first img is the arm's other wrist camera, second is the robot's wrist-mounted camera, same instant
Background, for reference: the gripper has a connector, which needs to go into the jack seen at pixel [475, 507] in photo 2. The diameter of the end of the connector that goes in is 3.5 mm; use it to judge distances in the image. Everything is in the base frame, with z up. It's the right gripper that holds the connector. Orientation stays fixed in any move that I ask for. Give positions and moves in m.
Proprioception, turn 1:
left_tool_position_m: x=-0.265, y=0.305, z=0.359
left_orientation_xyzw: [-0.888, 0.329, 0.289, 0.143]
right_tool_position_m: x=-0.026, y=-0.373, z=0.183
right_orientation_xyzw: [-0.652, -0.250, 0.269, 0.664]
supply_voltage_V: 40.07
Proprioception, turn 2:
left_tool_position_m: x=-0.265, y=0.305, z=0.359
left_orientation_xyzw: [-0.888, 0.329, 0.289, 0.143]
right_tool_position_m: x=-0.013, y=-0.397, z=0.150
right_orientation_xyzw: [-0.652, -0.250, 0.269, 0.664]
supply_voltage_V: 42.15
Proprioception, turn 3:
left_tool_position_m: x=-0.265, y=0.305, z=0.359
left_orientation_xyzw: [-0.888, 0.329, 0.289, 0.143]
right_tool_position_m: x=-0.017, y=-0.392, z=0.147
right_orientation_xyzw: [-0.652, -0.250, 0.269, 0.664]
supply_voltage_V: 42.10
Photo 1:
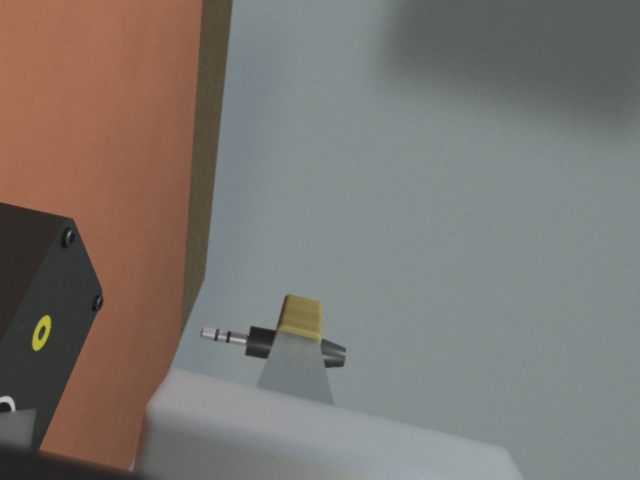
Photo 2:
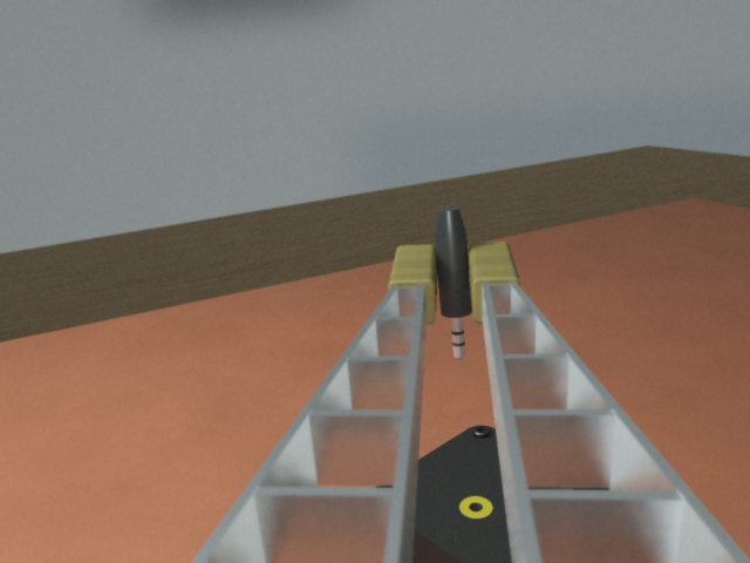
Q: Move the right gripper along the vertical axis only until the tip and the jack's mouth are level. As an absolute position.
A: x=-0.017, y=-0.392, z=0.108
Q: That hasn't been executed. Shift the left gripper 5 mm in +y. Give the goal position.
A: x=-0.265, y=0.310, z=0.359
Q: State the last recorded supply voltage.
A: 42.10 V
